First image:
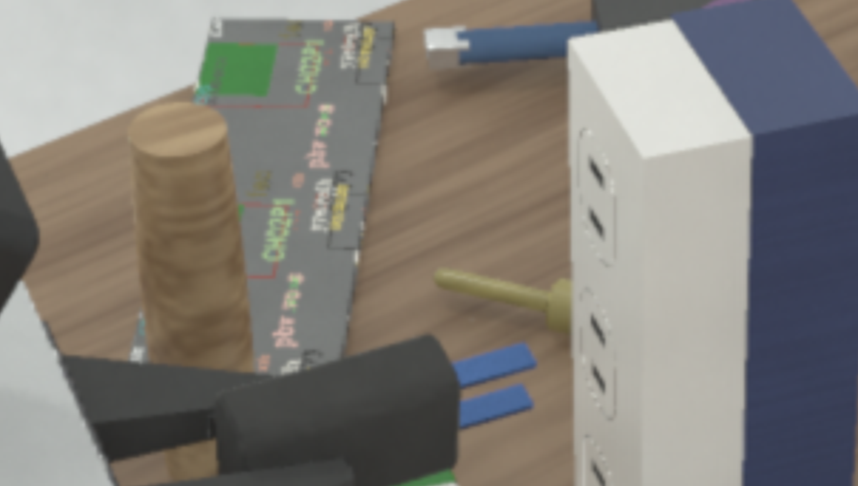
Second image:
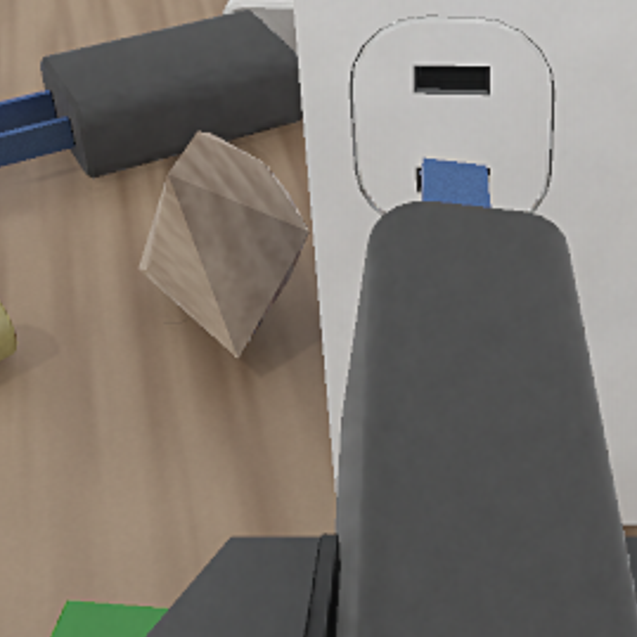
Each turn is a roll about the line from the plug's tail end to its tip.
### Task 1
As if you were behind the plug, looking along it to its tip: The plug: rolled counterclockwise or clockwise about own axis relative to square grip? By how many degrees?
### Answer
9.5° clockwise
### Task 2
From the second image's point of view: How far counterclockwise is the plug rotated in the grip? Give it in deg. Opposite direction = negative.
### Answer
-9.5
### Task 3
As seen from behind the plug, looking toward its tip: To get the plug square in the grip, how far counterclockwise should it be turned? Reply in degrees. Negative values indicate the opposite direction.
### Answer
9.5
